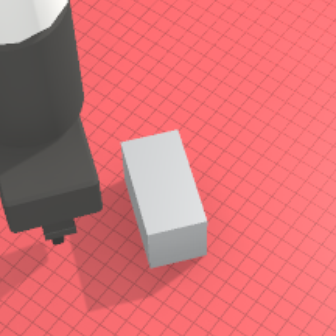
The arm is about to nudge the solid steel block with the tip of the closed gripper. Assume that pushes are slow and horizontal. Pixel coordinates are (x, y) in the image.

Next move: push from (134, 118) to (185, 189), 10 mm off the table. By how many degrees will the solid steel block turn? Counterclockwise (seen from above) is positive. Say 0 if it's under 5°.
-26

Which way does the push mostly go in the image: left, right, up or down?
down
